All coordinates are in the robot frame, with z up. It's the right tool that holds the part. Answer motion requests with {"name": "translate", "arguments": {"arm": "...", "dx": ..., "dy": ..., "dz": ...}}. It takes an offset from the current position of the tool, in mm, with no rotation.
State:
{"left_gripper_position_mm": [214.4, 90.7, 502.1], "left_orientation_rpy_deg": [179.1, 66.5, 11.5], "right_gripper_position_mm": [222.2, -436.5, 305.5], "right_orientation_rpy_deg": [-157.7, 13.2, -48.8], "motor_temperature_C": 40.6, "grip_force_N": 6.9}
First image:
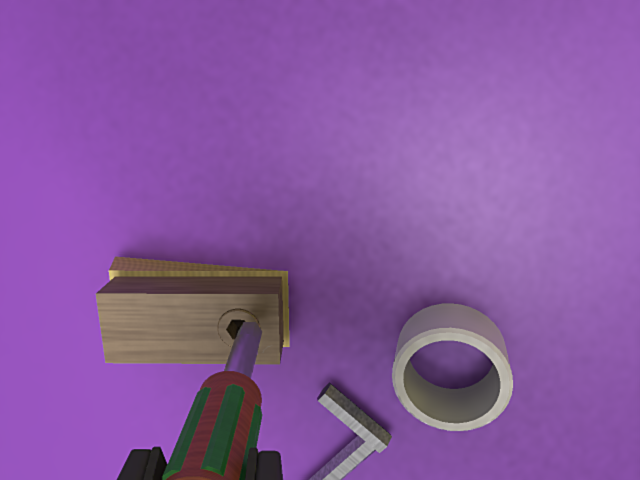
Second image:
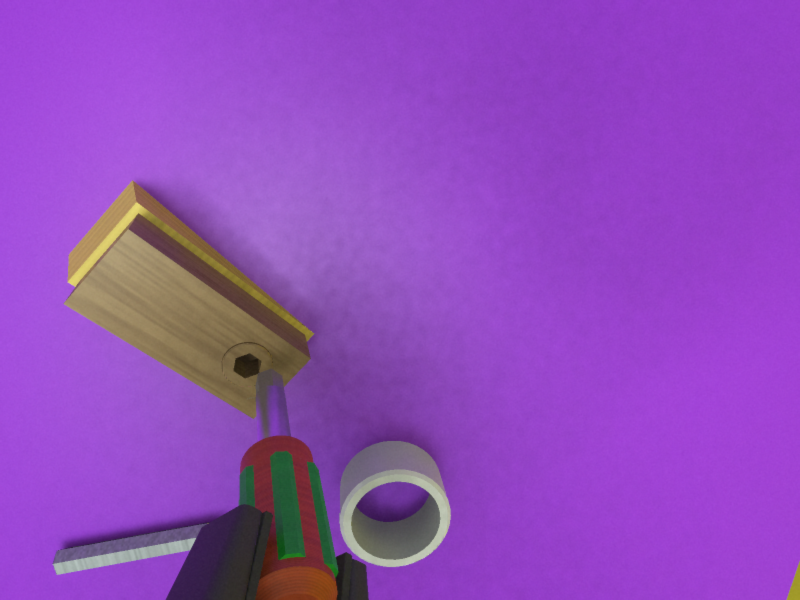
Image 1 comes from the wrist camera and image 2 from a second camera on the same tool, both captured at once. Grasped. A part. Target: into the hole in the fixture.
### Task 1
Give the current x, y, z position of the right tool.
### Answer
[222.2, -436.5, 305.5]

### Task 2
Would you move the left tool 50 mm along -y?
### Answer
{"name": "translate", "arguments": {"arm": "left", "dx": 0.0, "dy": -50.0, "dz": 0.0}}
